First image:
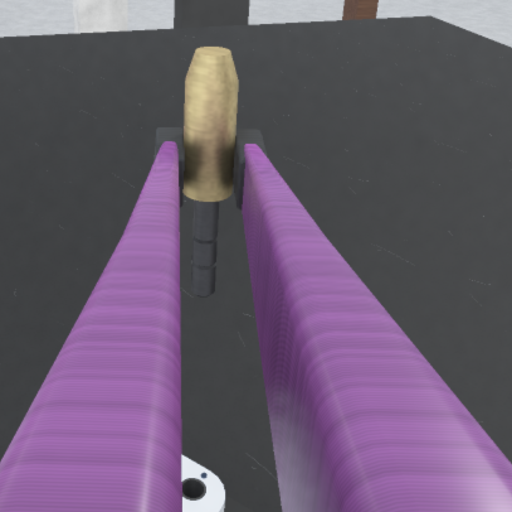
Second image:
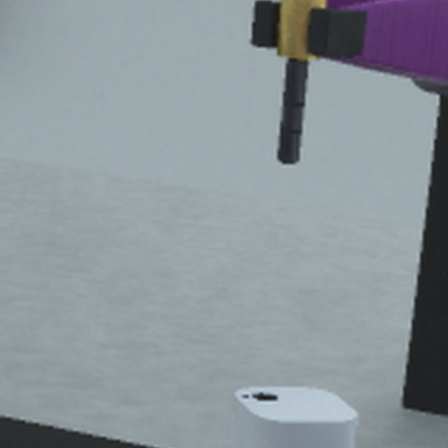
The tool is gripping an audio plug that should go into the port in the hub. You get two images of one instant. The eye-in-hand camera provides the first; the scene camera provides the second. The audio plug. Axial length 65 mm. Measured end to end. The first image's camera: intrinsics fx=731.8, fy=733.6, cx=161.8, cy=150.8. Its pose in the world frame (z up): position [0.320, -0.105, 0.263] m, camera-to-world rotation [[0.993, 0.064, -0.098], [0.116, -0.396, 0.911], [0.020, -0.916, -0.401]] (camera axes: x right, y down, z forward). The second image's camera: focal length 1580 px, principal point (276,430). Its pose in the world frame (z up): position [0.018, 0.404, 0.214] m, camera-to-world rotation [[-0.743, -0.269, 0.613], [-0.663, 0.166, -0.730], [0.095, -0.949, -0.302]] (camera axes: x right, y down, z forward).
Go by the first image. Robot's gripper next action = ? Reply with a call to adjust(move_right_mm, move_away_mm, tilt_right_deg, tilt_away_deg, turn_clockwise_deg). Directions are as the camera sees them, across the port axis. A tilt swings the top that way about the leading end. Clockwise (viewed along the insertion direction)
adjust(-0.1, -0.1, 0, 0, 0)
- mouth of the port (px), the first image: (192,489)
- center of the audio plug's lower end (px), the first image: (202,292)
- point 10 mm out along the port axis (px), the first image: (194,464)
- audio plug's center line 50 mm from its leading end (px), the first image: (210,114)
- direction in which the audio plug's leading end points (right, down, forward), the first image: [-0.01, 0.92, 0.40]
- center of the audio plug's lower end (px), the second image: (287,163)
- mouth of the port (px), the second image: (265,397)
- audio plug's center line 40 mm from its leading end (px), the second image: (301,21)
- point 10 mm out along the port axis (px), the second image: (268,365)
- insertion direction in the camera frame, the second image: [-0.10, 0.95, 0.30]
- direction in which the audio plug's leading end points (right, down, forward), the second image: [-0.10, 0.95, 0.31]
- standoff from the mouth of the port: 7.1 cm
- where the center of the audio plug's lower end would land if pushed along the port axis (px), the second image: (264,397)
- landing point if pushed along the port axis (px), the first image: (193,488)
